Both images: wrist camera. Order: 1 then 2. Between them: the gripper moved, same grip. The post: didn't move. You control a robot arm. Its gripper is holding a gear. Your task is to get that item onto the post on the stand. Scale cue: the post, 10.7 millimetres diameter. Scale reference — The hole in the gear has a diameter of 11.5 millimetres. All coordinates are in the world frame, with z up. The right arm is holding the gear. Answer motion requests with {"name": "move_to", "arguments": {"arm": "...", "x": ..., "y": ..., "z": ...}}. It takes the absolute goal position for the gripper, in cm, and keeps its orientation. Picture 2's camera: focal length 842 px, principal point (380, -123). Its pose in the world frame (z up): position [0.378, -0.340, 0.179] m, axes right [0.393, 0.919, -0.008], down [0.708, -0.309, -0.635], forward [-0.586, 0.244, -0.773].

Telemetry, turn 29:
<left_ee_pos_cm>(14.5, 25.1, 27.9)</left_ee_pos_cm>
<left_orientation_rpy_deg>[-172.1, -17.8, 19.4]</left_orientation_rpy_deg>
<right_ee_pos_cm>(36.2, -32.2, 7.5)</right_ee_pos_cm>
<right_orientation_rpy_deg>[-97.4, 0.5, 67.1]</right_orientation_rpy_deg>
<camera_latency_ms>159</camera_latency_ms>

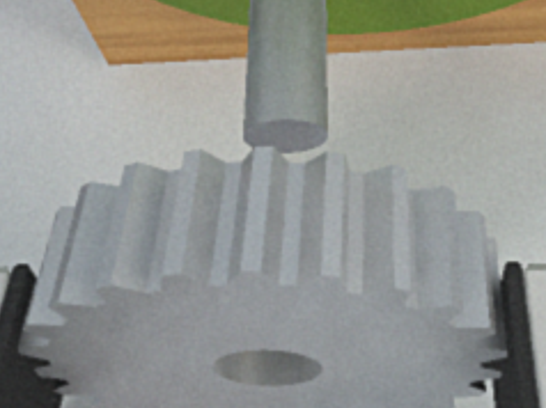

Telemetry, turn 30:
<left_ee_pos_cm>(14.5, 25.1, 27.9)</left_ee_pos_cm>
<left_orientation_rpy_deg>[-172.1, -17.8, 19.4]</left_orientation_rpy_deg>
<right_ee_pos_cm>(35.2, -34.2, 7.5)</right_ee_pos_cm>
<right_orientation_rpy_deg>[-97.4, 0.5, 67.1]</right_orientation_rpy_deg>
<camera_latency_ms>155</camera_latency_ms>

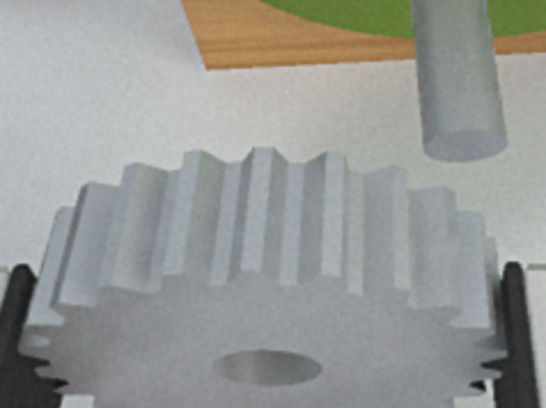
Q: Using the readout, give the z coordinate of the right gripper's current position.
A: 7.5
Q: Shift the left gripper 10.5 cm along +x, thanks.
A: {"name": "move_to", "arguments": {"arm": "left", "x": 25.0, "y": 25.1, "z": 27.9}}
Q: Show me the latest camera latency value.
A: 155 ms
